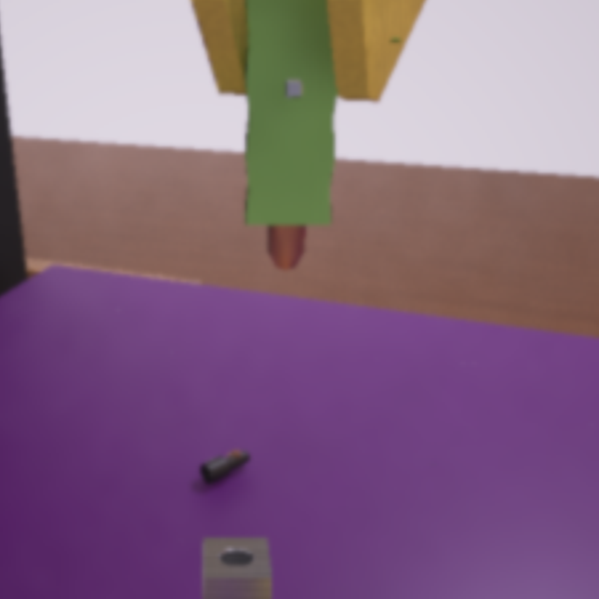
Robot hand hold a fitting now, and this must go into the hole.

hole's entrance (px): (236, 557)
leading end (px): (285, 267)
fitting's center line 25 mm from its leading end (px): (292, 31)
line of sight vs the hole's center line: 48°
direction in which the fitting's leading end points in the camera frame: [0.03, 0.89, 0.46]
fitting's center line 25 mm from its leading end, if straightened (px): (298, 29)
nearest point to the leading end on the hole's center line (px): (245, 270)
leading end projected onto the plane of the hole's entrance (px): (269, 550)

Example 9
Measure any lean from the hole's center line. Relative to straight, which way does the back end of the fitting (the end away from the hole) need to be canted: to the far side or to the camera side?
Far side

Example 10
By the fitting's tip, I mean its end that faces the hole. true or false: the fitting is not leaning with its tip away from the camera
false

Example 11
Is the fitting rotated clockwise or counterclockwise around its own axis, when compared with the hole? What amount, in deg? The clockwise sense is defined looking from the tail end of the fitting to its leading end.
Can't tell exactly from this view: somewhere between 21° clockwise and 8° counterclockwise. I'd look again from closer, or from another side.

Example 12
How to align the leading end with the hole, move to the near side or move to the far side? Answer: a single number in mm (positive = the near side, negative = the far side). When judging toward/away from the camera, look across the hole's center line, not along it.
1.7

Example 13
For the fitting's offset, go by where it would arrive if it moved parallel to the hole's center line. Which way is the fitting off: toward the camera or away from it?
Away from the camera, 1.7 mm.

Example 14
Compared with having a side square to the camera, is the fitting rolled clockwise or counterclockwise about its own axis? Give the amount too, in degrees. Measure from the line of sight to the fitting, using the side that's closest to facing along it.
Hard to tell from this view: probably between 16° clockwise and 13° counterclockwise. A closer look or another angle would help.

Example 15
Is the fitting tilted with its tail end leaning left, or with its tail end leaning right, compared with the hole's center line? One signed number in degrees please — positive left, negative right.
1
